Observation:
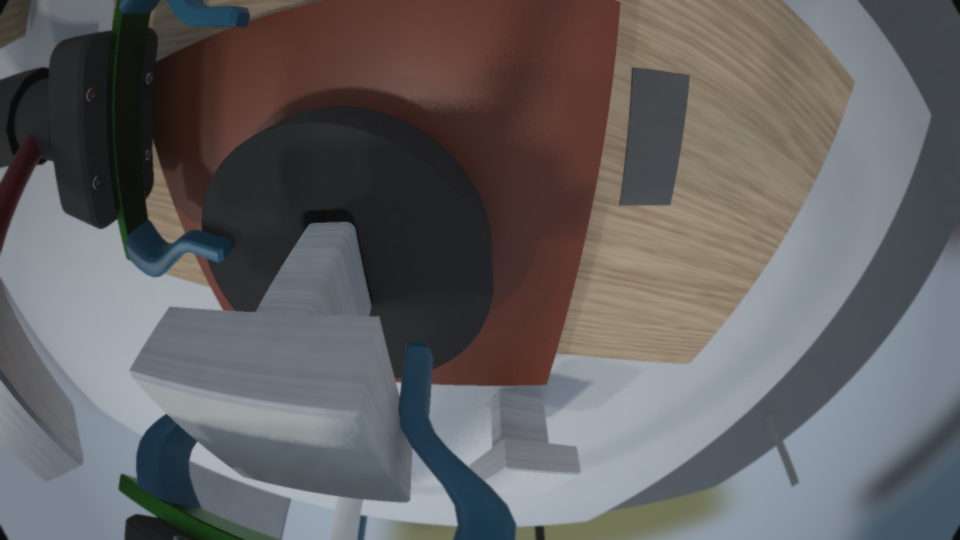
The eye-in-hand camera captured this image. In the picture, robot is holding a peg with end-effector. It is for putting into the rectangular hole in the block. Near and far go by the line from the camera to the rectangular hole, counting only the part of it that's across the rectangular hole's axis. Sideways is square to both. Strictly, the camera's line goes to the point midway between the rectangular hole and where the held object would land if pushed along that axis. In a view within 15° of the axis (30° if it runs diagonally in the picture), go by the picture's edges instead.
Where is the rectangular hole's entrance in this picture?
(337, 262)
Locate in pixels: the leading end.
(340, 270)
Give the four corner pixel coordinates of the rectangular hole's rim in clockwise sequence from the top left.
(300, 212), (351, 210), (372, 305), (328, 303)
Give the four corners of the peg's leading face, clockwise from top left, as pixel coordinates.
(305, 223), (354, 221), (372, 310), (331, 310)
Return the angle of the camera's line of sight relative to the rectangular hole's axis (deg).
43°
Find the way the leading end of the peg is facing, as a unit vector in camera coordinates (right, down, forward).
[-0.05, -0.61, 0.79]
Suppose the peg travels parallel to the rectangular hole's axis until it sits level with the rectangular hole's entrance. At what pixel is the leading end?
(342, 266)
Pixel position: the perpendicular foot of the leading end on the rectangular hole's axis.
(335, 265)
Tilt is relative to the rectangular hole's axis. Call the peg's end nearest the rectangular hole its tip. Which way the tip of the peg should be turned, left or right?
It should be turned to the right.
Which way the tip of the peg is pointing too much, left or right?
It points too much to the left.
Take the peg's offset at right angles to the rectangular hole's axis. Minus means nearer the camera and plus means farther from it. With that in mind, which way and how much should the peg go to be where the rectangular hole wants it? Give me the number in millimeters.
-0.8 mm
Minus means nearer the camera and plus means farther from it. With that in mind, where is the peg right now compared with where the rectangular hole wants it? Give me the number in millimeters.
+0.8 mm
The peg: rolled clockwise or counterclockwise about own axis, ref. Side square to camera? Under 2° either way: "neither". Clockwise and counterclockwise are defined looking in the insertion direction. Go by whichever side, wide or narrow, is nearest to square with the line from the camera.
counterclockwise
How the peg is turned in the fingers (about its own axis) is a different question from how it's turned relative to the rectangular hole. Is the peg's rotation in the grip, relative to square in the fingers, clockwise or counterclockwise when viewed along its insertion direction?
Clockwise
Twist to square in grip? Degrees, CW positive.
-2°
